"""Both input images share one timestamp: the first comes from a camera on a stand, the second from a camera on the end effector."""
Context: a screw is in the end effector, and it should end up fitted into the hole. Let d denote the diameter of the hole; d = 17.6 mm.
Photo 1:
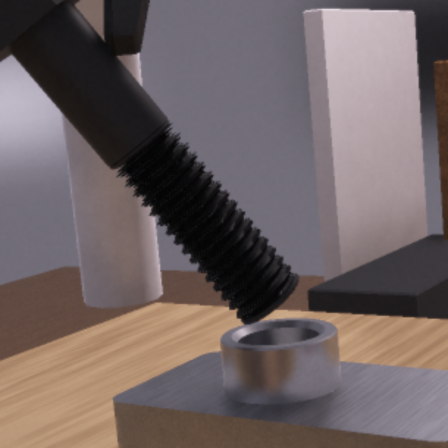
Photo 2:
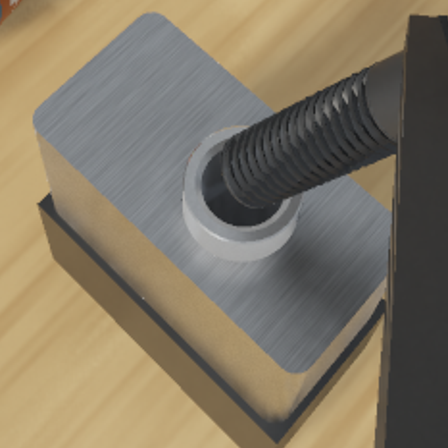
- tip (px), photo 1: [271, 301]
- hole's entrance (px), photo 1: [278, 332]
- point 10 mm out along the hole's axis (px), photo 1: [274, 286]
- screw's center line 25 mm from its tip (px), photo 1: [196, 211]
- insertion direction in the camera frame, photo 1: [0.08, 0.98, 0.17]
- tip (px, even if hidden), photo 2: [250, 170]
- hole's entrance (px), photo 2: [244, 182]
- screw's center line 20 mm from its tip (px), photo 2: [314, 140]
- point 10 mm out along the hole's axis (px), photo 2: [246, 164]
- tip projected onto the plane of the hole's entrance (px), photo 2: [248, 183]
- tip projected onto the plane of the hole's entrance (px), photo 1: [274, 332]

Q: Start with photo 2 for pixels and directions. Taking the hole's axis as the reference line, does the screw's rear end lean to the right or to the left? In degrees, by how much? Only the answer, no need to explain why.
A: 34° right

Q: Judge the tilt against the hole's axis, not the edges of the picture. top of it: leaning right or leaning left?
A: right
